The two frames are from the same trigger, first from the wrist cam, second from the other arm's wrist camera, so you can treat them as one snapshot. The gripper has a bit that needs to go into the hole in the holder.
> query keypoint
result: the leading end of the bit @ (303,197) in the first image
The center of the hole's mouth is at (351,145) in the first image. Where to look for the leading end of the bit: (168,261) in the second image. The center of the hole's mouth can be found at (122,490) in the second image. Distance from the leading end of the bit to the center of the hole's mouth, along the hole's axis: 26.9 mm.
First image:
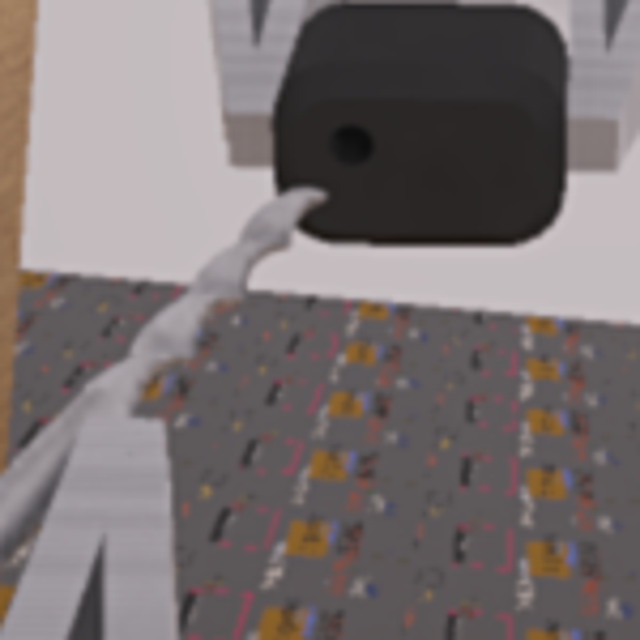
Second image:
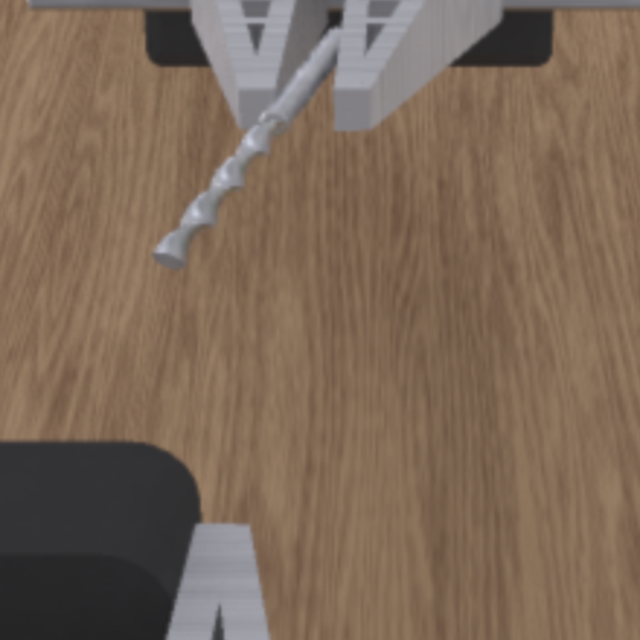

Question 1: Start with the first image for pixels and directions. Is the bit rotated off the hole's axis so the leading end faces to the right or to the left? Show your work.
Leading end at (303,197)
30 mm back along its center line: (124,389)
If it were straight, that would be at (242,417)
The difference has a component of 121.9 px to the left
At about 17.22 px/mm, that's 121.9 / 17.22 = 7.1 mm
Its back end leans asin(7.1 / 30) = 14° that way, so its leading end points to the right
So: right
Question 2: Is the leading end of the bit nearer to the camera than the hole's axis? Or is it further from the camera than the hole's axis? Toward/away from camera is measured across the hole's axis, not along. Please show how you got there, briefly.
The first image: leading end at (303,197), hole at (351,145)
The second image: leading end at (168,261), hole at (122,490)
Let g be the gap along the axis, d the offset away from the first image's camera, and s the offset to the right in the first image
s ≈ -2.5 mm
In the first image it looks 4.4 mm out along the axis: 0.42 g + 0.91 d + 0.01 s = 4.4
In the second image it looks 22.3 mm out along the axis: 0.6 g - 0.67 d - 0.43 s = 22.3
Solving: g = 26.9 mm, d = -7.6 mm
So: nearer
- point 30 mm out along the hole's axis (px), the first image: (309,317)
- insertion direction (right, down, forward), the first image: [0.00, -0.37, 0.93]
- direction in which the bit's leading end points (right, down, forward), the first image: [0.23, -0.31, 0.92]
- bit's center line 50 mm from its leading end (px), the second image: (316,68)
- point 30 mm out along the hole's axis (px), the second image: (172,316)
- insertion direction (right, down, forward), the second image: [0.00, 0.45, -0.89]
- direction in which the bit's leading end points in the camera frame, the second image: [-0.23, 0.48, -0.85]
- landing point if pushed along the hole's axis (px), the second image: (120,410)
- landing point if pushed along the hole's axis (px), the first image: (342,56)
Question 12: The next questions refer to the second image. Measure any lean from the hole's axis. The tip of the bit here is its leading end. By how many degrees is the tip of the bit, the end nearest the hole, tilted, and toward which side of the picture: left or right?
12° to the left
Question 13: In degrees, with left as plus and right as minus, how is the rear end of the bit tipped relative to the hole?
-12°
